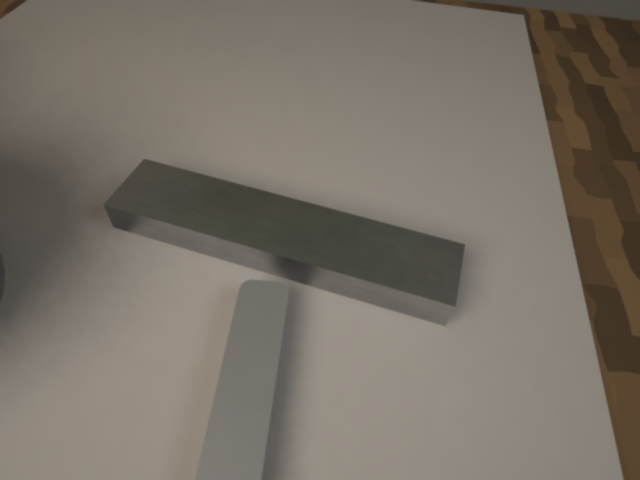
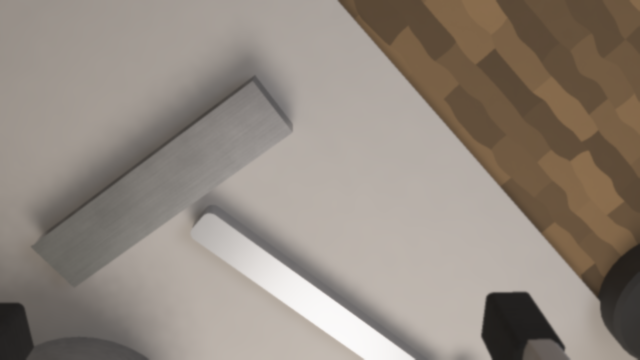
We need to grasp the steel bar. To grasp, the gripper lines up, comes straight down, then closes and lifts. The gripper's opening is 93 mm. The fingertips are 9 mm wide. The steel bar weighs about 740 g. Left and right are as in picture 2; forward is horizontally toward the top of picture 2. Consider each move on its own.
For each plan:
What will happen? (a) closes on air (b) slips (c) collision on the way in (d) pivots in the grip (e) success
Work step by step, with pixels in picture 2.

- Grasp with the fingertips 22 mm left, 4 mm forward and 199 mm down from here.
Open fingertips: (156, 90) and (330, 88)
Their height above the table: 12 mm
Way in: clear.
The fingers overlap it by 4 mm from their tips.
They meet a corner or a slope.
That's too steep for friction to hold.
Answer: b

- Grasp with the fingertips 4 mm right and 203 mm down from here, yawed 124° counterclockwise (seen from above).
Open fingertips: (240, 24) and (339, 161)
Their height above the table: 8 mm
Way in: clear.
Between the pads: nothing. They close 6 mm to the side of it.
Answer: a
